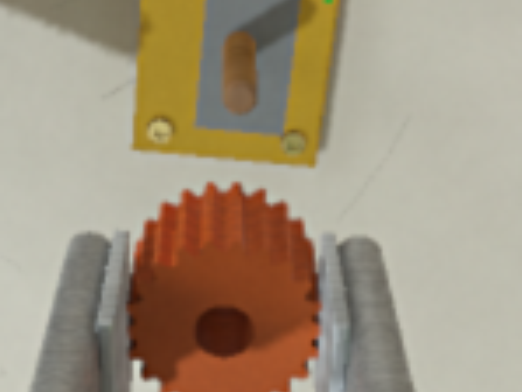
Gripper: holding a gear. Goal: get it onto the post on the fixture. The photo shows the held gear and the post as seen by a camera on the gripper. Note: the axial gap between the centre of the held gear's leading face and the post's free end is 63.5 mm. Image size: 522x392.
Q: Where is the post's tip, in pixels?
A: [240, 99]
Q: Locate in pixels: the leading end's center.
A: [224, 265]
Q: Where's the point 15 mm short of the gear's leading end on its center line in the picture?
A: [224, 323]
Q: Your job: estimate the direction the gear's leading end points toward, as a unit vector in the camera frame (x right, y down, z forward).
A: [-0.01, -0.51, 0.86]
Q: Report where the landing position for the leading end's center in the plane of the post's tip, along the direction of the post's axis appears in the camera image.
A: [227, 99]
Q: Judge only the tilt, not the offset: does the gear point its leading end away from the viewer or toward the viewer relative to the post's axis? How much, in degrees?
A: 0°
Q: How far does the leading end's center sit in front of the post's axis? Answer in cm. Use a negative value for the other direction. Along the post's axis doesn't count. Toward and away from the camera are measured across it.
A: -0.01
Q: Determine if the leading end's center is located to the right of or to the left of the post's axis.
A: Left
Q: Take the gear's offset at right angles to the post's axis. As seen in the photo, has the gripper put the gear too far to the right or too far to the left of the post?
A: It has put it too far to the left.
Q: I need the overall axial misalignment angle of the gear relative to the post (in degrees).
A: 0°
